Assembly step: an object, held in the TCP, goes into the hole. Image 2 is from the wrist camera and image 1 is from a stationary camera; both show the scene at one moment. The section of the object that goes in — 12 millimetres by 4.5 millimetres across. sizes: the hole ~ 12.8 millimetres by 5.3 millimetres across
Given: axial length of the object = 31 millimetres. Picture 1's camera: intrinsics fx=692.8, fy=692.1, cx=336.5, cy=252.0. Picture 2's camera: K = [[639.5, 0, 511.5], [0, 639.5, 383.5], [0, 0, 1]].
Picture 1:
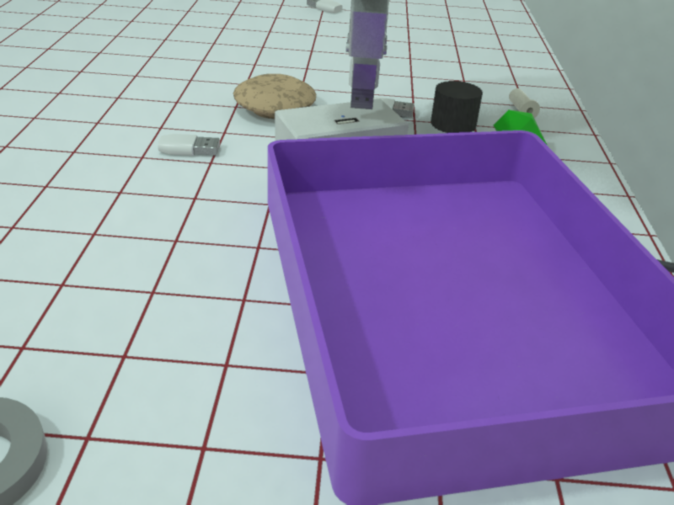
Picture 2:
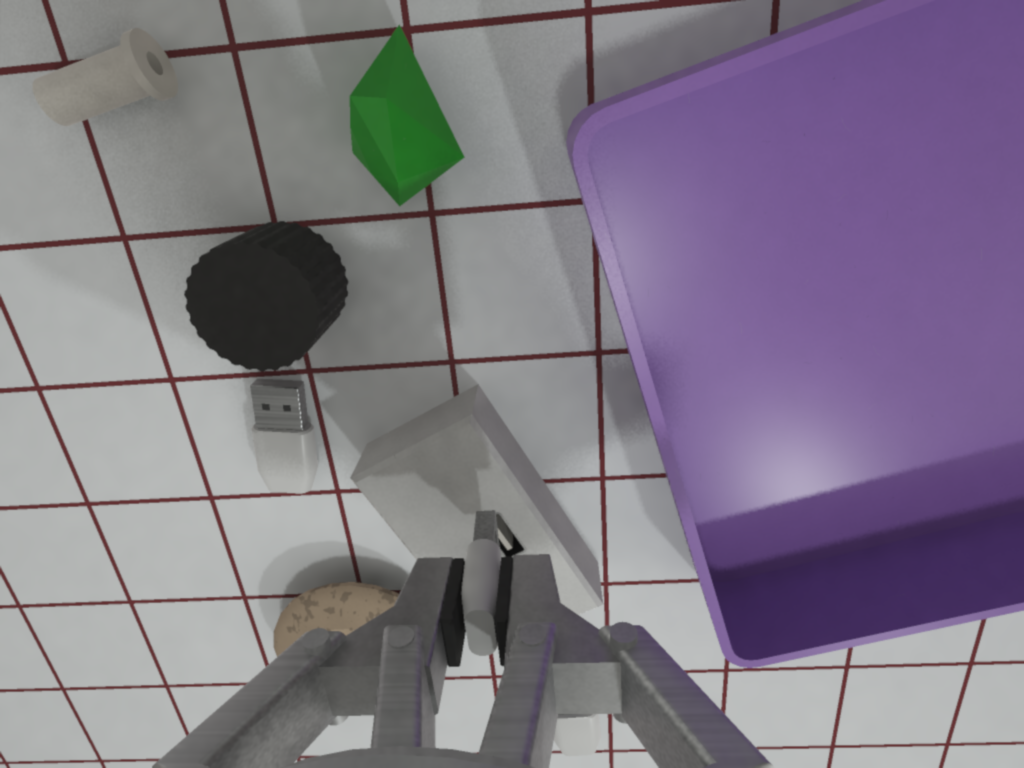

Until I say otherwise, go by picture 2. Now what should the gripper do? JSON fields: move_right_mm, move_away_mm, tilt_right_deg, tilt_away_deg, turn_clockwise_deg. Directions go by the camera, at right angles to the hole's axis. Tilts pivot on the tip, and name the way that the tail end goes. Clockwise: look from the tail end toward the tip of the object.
{"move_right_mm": 3.6, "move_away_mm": 6.7, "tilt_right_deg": -2, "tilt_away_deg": 0, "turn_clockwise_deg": -26}
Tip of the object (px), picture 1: (361, 107)
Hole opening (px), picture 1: (346, 120)
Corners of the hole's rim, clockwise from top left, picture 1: (333, 120), (355, 117), (359, 121), (337, 124)
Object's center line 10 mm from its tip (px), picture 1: (363, 89)
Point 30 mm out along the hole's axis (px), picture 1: (350, 66)
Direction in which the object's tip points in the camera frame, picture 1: [-0.05, 0.80, 0.60]
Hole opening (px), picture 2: (503, 536)
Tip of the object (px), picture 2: (488, 531)
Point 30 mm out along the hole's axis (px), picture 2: (495, 629)
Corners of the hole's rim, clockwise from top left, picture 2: (480, 521), (498, 513), (525, 550), (507, 558)
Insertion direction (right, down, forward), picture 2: [0.04, -0.42, 0.91]
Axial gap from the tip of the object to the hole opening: 7.4 mm
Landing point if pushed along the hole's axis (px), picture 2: (490, 512)
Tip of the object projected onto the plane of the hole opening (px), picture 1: (360, 120)
